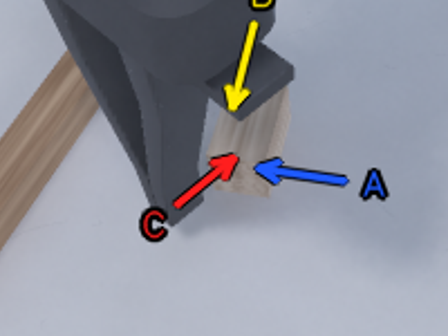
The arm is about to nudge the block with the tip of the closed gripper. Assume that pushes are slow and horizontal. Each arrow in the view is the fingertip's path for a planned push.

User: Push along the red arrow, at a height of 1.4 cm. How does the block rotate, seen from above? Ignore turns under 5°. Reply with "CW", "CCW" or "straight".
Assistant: straight
